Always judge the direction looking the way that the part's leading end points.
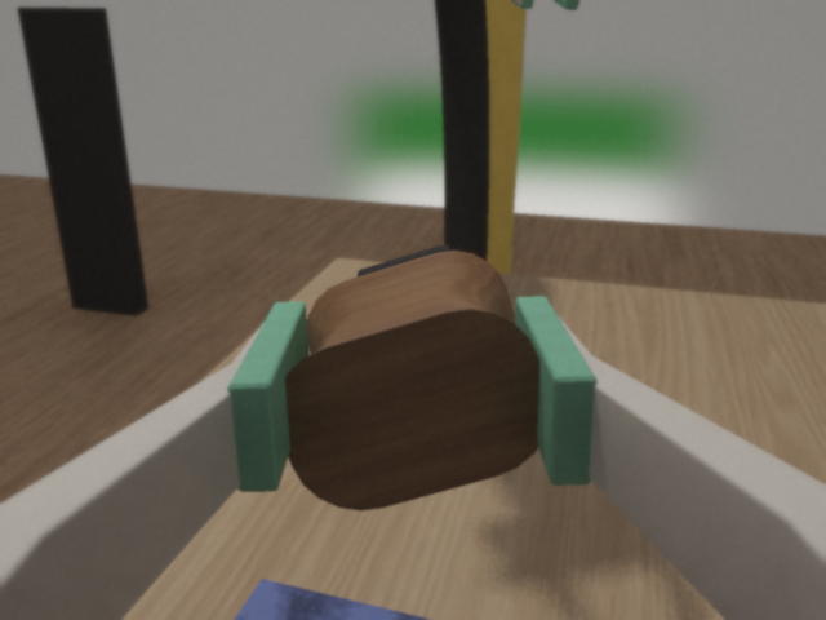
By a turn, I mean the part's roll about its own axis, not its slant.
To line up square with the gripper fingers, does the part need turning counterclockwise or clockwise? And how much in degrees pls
16° clockwise
